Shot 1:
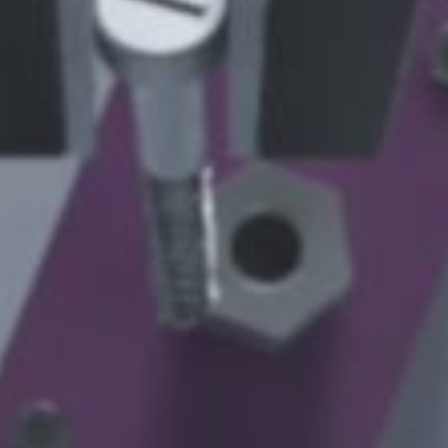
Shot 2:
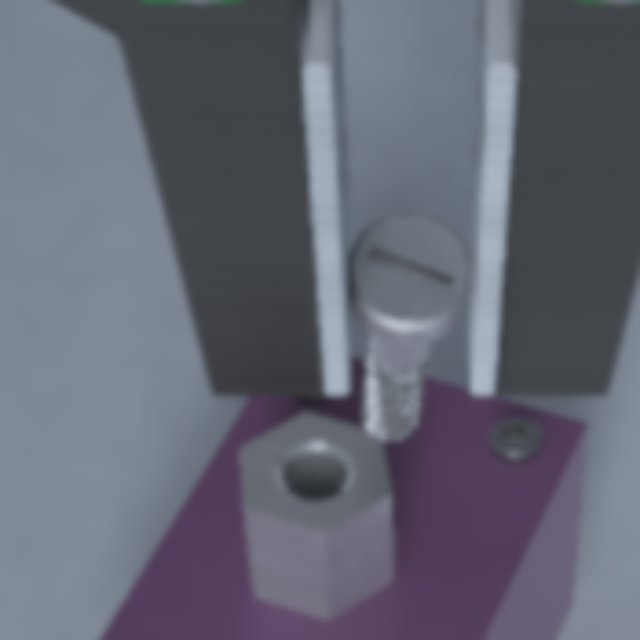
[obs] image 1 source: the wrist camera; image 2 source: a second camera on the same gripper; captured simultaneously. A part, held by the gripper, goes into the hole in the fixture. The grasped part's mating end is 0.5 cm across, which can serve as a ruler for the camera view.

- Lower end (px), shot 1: (184, 301)
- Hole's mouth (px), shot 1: (266, 247)
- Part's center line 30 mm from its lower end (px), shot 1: (166, 67)
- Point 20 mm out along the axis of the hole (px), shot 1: (277, 210)
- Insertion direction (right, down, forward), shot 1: [0.00, 0.16, 0.99]
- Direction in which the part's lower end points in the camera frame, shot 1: [0.05, 0.58, 0.82]
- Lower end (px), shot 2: (389, 415)
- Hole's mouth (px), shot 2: (314, 471)
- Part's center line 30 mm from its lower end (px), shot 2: (406, 302)
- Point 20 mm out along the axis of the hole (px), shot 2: (307, 309)
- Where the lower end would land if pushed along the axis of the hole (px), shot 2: (390, 433)
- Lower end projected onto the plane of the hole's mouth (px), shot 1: (184, 305)
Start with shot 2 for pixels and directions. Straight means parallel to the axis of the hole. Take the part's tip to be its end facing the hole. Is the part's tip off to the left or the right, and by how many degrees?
The left, 2°
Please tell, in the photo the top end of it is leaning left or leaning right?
right
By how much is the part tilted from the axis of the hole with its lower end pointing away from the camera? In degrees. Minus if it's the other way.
26
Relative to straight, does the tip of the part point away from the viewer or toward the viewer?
away
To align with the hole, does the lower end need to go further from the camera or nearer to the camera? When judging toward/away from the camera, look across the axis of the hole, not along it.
Nearer
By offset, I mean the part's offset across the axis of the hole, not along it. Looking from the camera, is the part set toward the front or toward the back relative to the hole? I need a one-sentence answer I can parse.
It is set toward the back.
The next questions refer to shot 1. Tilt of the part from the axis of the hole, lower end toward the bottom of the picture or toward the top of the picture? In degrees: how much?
Down, 26°
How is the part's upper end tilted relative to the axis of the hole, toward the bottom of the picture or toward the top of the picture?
Up
